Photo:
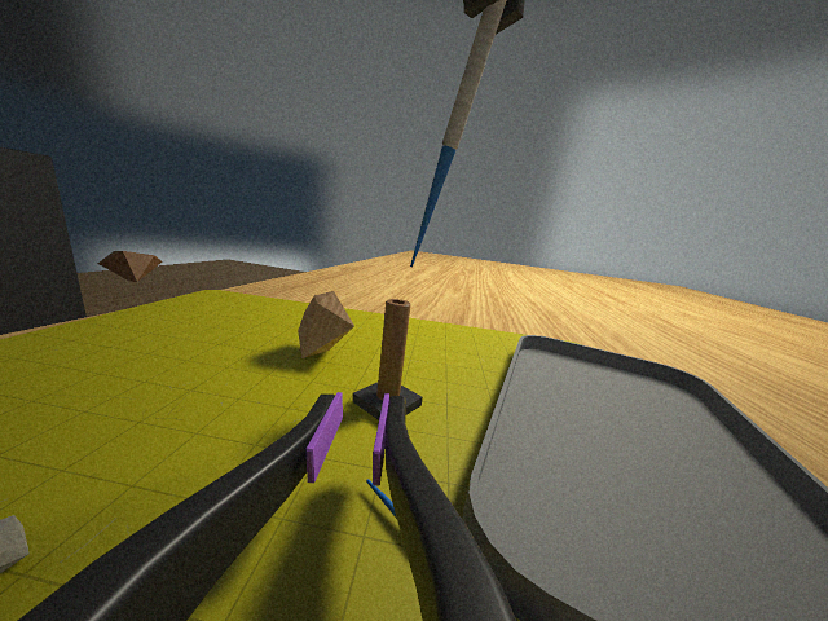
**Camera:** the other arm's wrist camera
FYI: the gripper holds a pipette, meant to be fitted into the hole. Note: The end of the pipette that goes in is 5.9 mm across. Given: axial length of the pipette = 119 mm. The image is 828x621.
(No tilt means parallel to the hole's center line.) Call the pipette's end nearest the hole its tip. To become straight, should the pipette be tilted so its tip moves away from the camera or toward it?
It should be tilted so its tip moves toward the camera.
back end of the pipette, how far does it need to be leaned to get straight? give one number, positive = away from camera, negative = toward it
+4°
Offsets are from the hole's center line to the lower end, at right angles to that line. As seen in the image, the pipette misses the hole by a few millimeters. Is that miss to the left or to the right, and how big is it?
To the right, 4.2 mm
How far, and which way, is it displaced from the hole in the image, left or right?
4.2 mm right
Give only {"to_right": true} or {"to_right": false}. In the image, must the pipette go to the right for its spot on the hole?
{"to_right": false}
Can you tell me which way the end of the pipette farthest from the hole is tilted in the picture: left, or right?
Right
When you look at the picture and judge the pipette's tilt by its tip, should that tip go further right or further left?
The tip should go further right.
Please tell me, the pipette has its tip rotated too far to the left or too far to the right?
Too far to the left.
